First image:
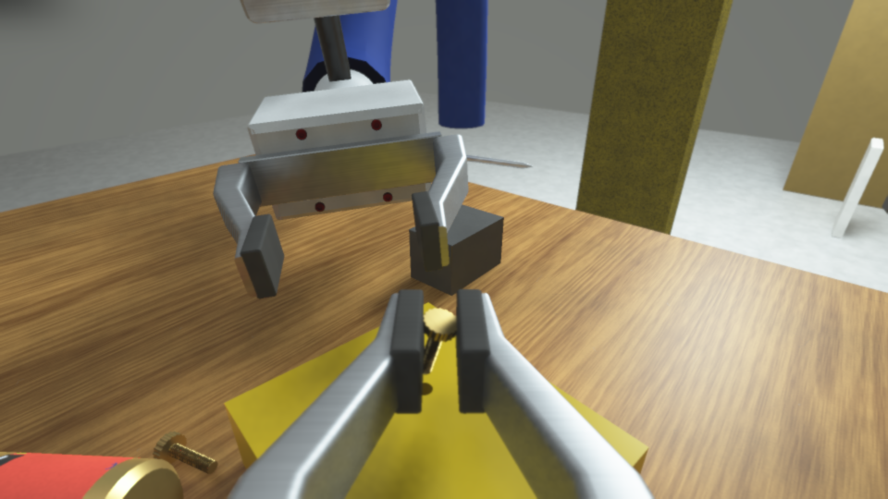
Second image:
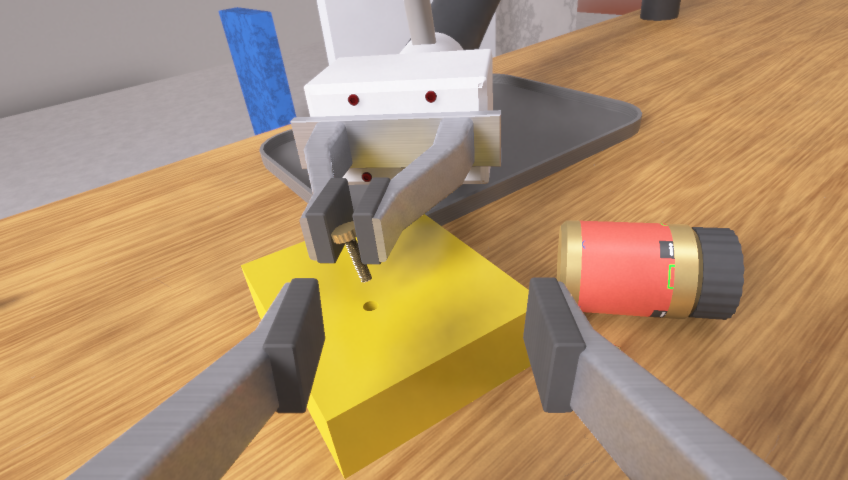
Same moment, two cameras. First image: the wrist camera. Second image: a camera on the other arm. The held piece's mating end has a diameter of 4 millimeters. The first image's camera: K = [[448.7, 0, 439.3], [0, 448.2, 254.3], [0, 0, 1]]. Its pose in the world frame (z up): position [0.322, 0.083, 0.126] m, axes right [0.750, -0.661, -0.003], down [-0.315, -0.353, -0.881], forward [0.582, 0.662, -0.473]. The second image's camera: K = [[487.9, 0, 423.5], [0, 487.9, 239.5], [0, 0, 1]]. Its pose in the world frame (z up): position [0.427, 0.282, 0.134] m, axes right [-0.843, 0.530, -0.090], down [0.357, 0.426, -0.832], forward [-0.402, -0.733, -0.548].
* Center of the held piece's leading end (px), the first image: (424, 369)
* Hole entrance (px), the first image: (424, 388)
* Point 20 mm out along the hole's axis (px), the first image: (422, 335)
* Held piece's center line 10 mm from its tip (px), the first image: (432, 345)
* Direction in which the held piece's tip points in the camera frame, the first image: [-0.25, 0.79, 0.56]
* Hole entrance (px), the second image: (370, 305)
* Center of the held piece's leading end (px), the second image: (366, 279)
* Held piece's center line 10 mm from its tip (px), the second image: (355, 253)
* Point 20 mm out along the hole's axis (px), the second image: (361, 257)
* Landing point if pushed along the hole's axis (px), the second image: (371, 301)
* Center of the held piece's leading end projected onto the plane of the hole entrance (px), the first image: (425, 394)
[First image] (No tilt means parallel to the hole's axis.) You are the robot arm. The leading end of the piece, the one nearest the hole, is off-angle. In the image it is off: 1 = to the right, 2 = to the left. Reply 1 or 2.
2
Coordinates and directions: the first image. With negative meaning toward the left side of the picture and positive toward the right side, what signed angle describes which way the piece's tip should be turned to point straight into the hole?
+14.1°
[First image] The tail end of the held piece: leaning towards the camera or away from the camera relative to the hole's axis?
Towards
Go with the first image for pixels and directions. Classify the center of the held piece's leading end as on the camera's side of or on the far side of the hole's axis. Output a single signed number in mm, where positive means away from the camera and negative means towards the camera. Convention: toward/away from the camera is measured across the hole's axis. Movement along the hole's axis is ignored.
-2
